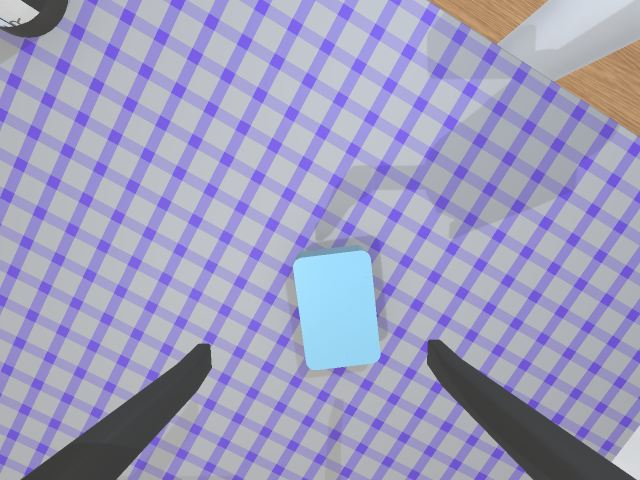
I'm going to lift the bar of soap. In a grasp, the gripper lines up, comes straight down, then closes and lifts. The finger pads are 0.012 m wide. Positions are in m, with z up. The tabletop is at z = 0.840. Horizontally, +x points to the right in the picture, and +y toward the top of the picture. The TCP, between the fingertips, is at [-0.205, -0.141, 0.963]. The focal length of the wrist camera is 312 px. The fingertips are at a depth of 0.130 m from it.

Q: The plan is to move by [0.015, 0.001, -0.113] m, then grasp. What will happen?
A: It's held firmly, and lifts cleanly.

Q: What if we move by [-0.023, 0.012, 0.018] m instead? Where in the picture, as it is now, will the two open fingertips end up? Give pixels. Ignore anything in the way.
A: [126, 351] and [382, 346]

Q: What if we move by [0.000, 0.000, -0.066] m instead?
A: [246, 303] and [390, 300]

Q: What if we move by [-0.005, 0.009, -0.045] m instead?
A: [228, 299] and [391, 297]

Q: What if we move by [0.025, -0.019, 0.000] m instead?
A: [273, 397] and [484, 393]
